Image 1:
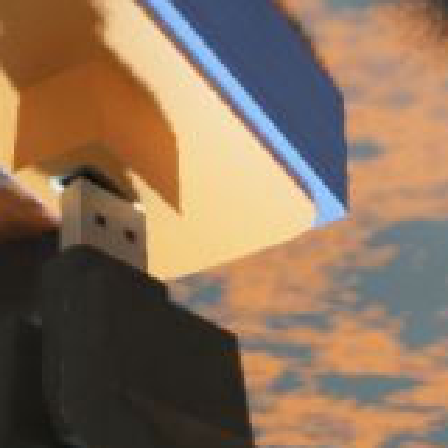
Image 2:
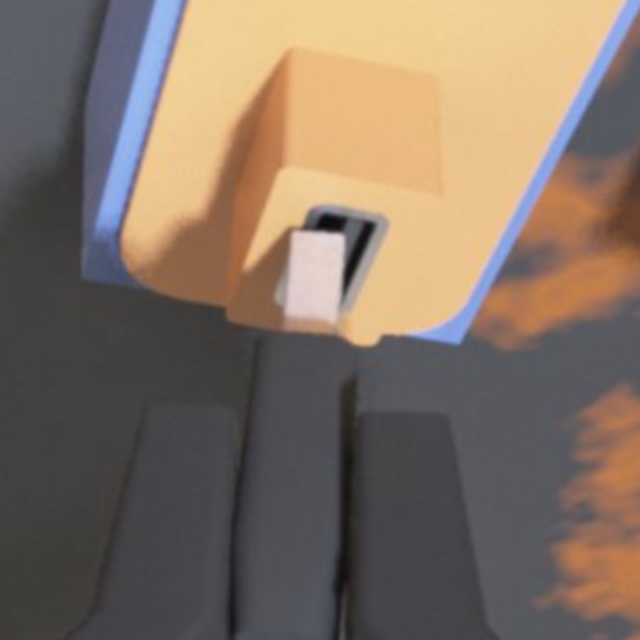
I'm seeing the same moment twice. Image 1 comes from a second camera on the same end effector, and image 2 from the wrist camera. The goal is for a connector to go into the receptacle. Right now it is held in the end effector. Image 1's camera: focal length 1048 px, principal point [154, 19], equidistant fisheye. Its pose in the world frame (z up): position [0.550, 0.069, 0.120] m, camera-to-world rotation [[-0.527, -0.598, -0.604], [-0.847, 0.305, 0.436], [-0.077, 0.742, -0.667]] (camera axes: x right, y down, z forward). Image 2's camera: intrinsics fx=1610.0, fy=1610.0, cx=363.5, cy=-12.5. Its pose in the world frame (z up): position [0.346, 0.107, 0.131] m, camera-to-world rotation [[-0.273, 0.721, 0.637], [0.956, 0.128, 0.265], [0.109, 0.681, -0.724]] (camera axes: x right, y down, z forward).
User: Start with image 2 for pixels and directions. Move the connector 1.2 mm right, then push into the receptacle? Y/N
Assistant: No. Tilt the connector's tail end 3° right, pivoting on its tip. Twist it 13° clockwise, as seen from its tail end. Then make that move, and guide it straight in.
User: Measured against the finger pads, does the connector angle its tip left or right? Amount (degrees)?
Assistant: right, 3°
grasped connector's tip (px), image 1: [102, 201]
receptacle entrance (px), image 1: [98, 198]
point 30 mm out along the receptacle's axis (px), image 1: [96, 398]
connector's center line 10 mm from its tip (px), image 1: [105, 262]
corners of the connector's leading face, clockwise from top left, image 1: [58, 191], [80, 175], [145, 211], [123, 225]
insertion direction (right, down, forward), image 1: [-0.02, -0.70, 0.71]
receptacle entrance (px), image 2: [330, 261]
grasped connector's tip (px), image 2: [316, 275]
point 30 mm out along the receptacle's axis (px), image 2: [324, 582]
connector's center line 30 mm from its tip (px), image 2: [286, 599]
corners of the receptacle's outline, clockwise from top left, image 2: [321, 210], [378, 221], [339, 309], [285, 299]
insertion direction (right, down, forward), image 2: [0.00, -0.66, 0.75]
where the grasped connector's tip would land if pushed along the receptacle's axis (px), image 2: [316, 263]
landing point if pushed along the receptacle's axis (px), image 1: [102, 193]
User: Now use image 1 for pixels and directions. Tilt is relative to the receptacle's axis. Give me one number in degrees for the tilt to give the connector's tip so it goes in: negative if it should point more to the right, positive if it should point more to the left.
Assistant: -2°
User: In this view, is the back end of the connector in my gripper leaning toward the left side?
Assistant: No
